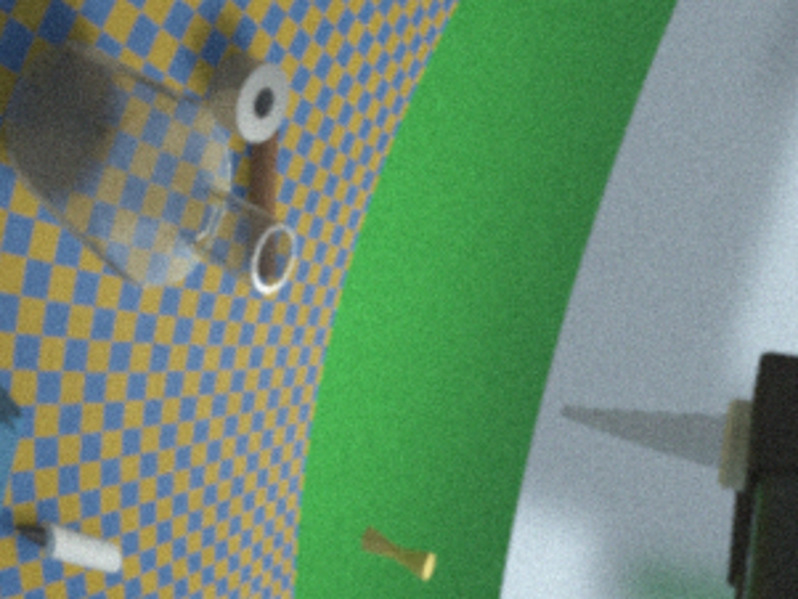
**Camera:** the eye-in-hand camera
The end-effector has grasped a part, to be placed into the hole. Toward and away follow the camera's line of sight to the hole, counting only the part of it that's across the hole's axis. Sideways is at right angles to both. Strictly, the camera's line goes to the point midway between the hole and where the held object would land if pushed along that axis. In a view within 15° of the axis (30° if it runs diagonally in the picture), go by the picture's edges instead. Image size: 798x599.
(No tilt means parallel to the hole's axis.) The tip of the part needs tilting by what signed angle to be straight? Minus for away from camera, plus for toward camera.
+7°
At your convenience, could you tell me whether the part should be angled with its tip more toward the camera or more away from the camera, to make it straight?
Toward
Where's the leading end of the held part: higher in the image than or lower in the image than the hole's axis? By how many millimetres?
lower, 4.4 mm
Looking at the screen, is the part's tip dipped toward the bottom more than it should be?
Yes
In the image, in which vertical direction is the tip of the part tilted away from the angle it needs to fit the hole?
Down
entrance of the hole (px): [274, 258]
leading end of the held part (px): [562, 410]
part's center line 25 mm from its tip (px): [716, 441]
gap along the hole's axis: 63.7 mm
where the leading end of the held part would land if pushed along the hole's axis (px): [260, 276]
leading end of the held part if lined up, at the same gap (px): [571, 386]
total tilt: 9 degrees
